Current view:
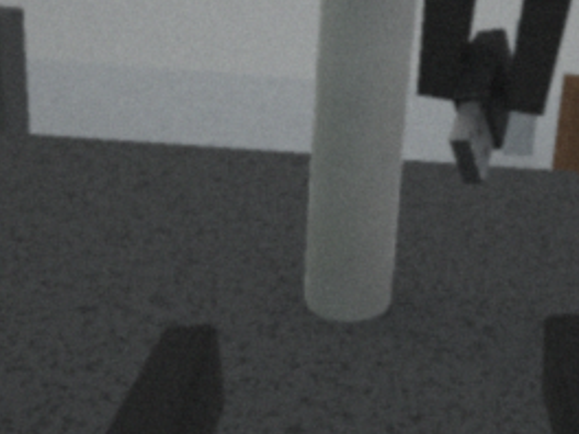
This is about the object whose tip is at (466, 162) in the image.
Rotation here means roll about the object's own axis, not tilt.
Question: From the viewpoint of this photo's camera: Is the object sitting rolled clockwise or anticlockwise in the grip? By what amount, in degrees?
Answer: 18.4 degrees anticlockwise

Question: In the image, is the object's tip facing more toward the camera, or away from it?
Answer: Toward

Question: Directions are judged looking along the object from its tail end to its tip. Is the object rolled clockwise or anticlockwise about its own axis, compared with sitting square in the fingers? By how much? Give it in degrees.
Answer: 18.4 degrees clockwise

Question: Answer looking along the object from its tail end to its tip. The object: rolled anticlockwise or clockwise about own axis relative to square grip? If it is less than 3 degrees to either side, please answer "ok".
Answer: Clockwise
